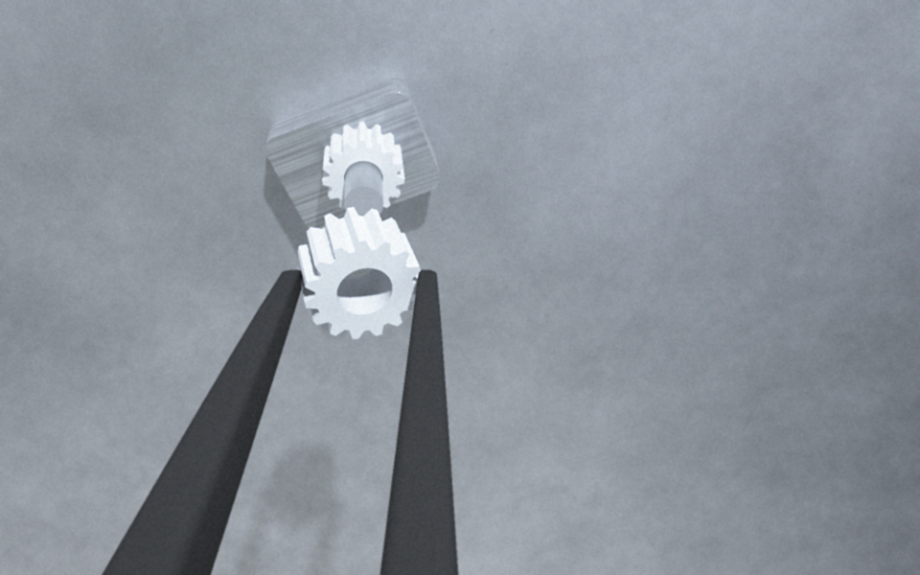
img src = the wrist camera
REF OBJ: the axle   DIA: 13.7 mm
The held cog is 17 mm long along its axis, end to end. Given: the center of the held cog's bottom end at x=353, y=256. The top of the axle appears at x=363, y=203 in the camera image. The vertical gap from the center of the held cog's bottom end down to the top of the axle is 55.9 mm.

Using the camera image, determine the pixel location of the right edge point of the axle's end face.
x=383, y=204
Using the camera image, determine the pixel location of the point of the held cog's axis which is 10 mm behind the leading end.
x=360, y=276
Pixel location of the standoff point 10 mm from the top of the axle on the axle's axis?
x=364, y=218
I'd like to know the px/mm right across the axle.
2.9
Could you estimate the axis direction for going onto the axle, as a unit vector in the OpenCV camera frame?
[-0.11, -0.57, 0.82]
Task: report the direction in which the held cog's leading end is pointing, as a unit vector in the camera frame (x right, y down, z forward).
[-0.28, -0.55, 0.79]
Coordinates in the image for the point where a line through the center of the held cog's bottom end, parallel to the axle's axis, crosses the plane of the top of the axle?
x=354, y=166
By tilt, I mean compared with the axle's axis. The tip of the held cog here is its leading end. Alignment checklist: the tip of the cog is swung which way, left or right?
left
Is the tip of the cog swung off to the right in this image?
No.
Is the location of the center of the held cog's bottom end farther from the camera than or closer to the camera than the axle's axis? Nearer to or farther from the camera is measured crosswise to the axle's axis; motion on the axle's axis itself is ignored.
closer
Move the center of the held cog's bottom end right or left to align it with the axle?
right
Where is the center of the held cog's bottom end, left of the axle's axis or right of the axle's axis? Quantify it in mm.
3 mm left
